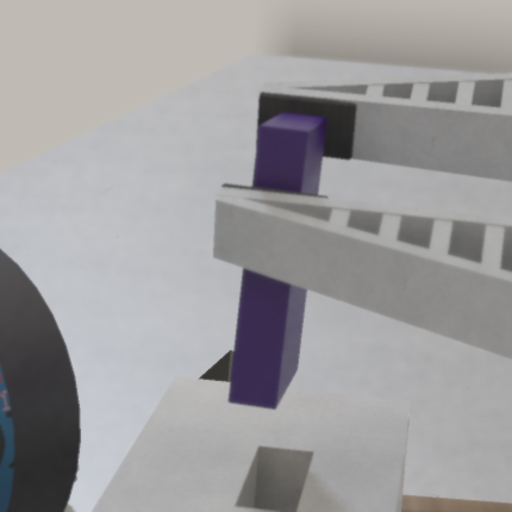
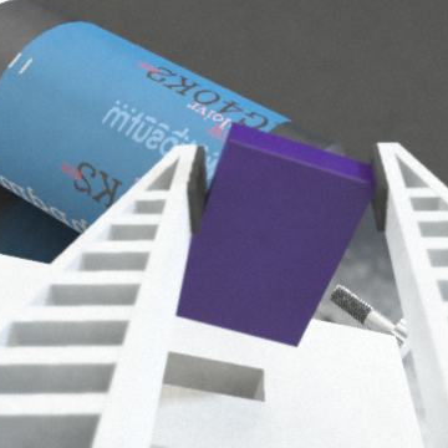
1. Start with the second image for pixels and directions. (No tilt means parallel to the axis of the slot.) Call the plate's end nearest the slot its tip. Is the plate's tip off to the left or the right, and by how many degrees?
The left, 3.3°

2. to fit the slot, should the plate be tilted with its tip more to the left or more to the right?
right

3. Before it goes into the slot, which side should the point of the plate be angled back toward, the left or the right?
It should be angled back toward the right.

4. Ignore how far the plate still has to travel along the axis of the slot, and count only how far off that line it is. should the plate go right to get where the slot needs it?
no

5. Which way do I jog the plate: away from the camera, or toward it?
toward

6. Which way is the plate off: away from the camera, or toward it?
away

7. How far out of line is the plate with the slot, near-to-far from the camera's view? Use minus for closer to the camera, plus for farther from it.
+3.6 mm

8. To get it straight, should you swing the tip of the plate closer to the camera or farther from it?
closer

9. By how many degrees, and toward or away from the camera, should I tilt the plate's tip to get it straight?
1.6 degrees, toward the camera.

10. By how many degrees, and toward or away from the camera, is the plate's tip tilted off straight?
1.6 degrees, away from the camera.
